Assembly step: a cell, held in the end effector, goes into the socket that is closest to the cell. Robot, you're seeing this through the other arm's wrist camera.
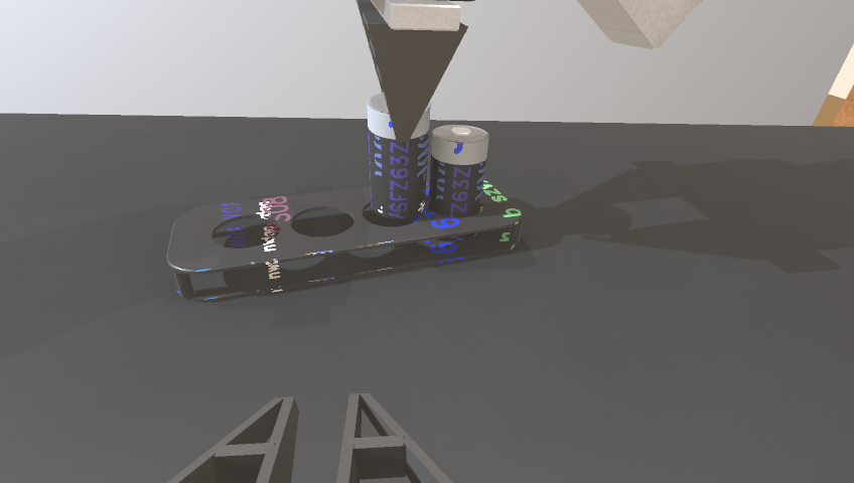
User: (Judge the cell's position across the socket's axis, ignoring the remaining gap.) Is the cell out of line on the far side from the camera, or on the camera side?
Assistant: On the far side from the camera, 3.2 mm.
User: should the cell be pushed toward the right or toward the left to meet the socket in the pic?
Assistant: toward the left
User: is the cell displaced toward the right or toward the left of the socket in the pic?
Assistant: toward the right
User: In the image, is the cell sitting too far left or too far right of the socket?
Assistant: Right
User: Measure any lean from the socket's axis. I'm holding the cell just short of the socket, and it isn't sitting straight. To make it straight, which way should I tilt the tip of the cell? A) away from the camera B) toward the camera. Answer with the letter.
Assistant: B
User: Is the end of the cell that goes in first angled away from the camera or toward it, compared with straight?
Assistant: away
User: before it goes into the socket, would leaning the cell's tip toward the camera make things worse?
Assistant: no
